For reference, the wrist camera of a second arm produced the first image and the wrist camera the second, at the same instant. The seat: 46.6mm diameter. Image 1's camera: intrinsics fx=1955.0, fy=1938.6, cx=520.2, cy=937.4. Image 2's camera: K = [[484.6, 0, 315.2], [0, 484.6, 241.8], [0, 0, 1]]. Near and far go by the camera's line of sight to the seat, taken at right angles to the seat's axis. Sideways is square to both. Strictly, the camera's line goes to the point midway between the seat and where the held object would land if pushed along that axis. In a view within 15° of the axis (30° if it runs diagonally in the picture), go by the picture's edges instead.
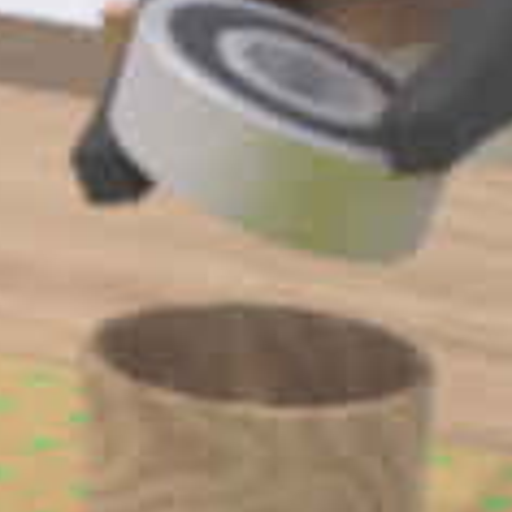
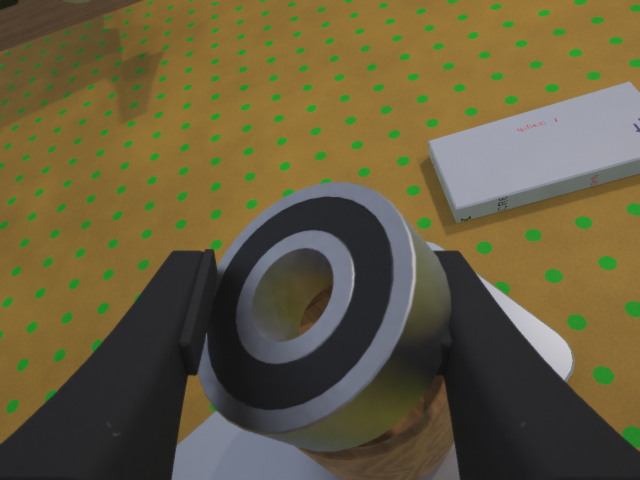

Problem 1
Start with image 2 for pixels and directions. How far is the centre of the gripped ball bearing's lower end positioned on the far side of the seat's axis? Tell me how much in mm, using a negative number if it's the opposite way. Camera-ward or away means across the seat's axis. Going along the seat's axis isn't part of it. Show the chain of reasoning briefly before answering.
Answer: Image 2: bottom at [335, 323], seat at [347, 344]
Image 1: bottom at [271, 174], seat at [260, 353]
Let g be the gap along the axis, d the offset away from image 2's camera, and s the offset to the right in image 2
s ≈ -0.2 mm
In image 2 it looks 4.5 mm out along the axis: 0.43 g + 0.9 d = 4.5
In image 1 it looks 24.4 mm out along the axis: 0.95 g - 0.3 d + 0.02 s = 24.4
Solving: g = 23.7 mm, d = -6.3 mm
Answer: -6.3

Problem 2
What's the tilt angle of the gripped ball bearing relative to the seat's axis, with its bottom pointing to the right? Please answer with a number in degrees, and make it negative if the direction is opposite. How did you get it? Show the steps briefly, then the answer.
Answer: Bottom at [335, 323]
10 mm back along its center line: [305, 303]
If it were straight, that would be at [322, 299]
The difference has a component of 16.6 px to the left
At about 5.64 px/mm, that's 16.6 / 5.64 = 2.9 mm
Its top leans asin(2.9 / 10) = 17° that way, so its bottom points to the right
Answer: 17

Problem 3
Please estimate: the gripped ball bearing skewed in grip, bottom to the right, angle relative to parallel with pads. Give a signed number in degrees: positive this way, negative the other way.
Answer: 34

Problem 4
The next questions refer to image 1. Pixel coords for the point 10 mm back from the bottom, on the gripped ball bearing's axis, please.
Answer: [294, 107]

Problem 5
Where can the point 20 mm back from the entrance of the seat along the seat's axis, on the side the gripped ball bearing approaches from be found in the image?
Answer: [266, 211]

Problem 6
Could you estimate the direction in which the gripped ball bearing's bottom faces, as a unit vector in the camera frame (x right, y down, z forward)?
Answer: [-0.40, 0.69, 0.60]

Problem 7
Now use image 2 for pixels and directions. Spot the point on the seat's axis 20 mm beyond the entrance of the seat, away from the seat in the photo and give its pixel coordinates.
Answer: [327, 306]

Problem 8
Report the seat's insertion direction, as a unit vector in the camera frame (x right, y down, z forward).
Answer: [0.26, 0.55, 0.79]

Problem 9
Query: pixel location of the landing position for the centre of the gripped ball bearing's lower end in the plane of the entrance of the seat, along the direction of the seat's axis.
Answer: [359, 366]

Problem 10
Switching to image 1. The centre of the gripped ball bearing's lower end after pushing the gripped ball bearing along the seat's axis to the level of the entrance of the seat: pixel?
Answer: [264, 340]
